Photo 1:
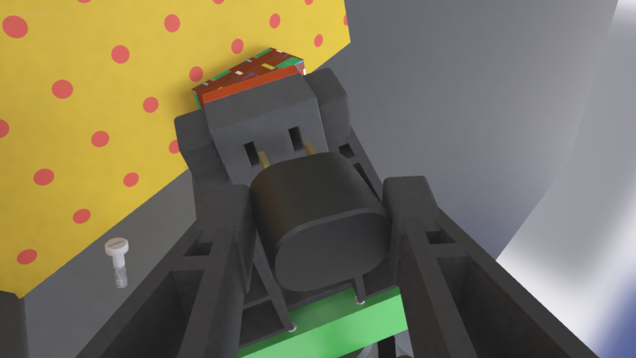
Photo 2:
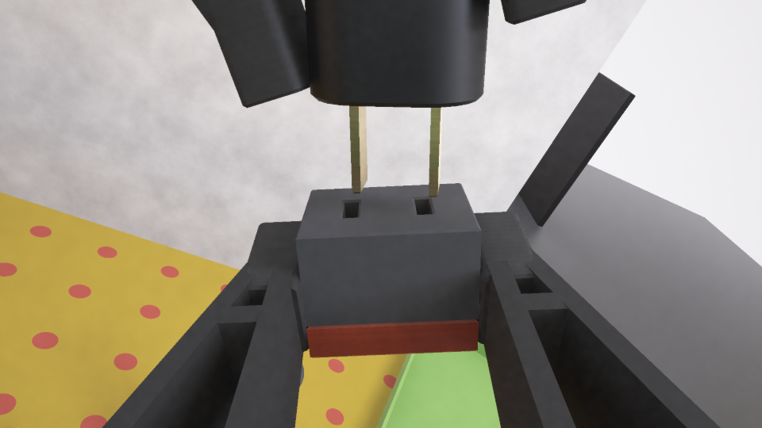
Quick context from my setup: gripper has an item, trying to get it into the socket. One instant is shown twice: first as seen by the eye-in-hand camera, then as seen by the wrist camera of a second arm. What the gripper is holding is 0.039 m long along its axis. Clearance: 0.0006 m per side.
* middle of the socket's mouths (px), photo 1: [274, 147]
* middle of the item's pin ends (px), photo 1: [284, 155]
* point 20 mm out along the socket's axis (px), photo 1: [292, 189]
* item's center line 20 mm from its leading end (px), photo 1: [307, 199]
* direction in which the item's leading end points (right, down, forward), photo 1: [-0.33, -0.55, 0.77]
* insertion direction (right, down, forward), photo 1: [-0.29, -0.57, 0.77]
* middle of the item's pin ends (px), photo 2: [396, 189]
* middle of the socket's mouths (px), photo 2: [387, 206]
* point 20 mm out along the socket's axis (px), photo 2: [381, 91]
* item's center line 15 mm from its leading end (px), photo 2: [396, 100]
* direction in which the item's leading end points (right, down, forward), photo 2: [0.01, 0.92, 0.40]
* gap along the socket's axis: 4 mm
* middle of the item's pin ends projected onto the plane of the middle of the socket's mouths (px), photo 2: [397, 209]
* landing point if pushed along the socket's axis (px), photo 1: [281, 148]

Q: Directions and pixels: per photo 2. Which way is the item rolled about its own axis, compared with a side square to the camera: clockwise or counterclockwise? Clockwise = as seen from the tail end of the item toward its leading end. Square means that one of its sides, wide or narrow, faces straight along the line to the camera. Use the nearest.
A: clockwise

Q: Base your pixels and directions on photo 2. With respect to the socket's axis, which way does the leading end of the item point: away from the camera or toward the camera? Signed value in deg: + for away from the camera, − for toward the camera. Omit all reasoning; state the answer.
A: -0.1

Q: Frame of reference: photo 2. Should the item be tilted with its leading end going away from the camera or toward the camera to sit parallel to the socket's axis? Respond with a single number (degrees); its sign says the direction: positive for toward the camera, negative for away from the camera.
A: -0.1

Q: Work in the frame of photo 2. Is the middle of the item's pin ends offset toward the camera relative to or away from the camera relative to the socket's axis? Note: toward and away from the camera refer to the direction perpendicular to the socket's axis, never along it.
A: toward

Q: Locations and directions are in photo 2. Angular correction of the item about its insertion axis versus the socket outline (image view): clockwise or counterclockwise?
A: counterclockwise

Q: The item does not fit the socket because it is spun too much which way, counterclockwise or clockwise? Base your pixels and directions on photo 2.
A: clockwise

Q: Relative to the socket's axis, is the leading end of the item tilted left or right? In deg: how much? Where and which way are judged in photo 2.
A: 2.1 deg left

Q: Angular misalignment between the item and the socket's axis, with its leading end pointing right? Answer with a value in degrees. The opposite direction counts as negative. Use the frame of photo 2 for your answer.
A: -2.1
